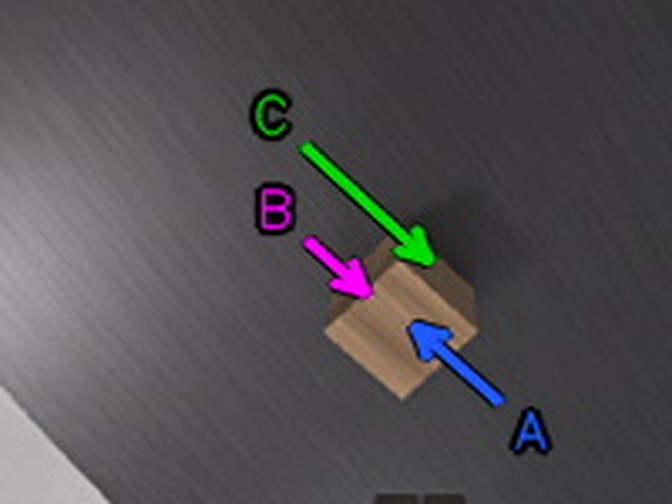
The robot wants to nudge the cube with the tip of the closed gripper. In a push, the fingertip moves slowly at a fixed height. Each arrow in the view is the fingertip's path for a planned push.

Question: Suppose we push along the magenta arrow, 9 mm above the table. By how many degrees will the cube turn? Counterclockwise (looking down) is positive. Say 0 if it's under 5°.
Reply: 12
